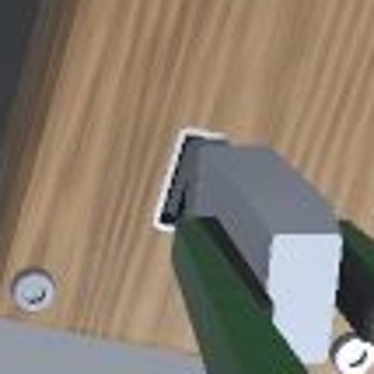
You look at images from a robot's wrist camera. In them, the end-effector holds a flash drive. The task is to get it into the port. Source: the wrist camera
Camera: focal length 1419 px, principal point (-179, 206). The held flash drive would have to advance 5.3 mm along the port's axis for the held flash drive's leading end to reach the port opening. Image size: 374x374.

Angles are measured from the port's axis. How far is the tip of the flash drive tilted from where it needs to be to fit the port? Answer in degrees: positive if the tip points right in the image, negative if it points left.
+2.2°

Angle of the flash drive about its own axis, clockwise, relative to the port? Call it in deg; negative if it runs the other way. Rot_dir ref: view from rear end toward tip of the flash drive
-12.0

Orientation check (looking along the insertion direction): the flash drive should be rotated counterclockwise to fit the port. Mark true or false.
False
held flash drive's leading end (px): (204, 184)
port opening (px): (189, 182)
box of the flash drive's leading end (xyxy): [182, 137, 226, 230]
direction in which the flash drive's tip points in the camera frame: [0.02, -0.30, 0.95]
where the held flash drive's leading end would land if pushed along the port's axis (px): (192, 172)
